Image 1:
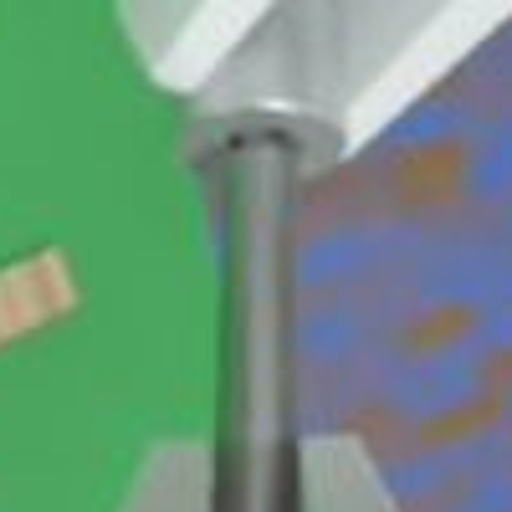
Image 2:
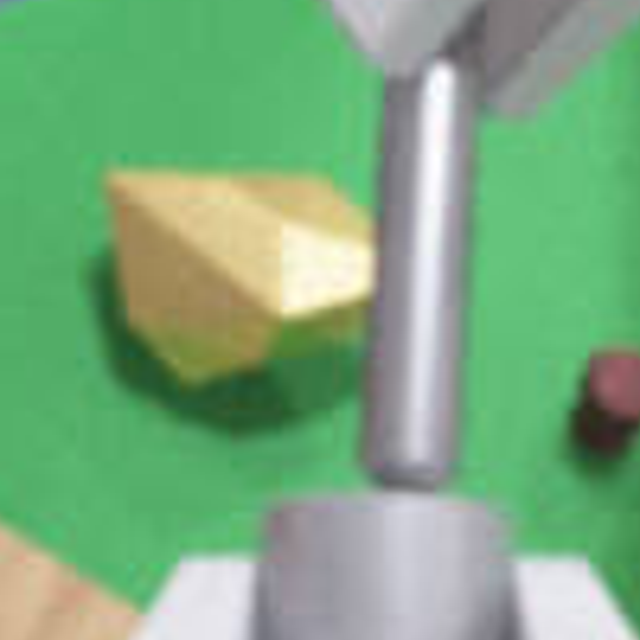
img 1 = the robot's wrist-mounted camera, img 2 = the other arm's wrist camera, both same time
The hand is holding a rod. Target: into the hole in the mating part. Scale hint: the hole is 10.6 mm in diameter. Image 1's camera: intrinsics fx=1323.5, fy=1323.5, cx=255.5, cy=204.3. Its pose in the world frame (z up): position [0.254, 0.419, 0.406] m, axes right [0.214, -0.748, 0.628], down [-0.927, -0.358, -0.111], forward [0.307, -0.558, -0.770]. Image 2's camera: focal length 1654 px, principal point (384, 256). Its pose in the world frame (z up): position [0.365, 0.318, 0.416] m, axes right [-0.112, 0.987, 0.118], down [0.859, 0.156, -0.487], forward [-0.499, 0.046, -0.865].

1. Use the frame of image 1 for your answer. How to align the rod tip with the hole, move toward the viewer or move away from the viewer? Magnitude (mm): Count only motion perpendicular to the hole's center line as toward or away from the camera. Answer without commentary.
away, 2 mm
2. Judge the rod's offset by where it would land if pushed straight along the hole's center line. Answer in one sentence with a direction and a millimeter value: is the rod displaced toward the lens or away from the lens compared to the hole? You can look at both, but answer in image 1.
It is displaced 2 mm toward the lens.
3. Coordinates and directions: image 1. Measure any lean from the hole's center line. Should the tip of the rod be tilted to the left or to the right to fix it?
The tip should be tilted to the left.
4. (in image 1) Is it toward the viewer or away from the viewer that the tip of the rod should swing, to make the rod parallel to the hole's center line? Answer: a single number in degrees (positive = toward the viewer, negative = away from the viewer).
1.5
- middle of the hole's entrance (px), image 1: (260, 148)
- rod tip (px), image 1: (261, 152)
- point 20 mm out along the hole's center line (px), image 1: (264, 297)
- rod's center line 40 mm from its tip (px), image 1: (257, 471)
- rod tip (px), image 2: (407, 488)
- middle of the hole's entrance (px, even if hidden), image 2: (387, 510)
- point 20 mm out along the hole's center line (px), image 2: (392, 291)
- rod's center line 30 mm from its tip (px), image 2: (427, 166)
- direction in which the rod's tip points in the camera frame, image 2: [-0.07, 0.96, -0.29]
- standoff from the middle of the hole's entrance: 2 mm
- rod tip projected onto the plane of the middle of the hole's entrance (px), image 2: (407, 508)
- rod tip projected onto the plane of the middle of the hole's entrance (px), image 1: (260, 140)
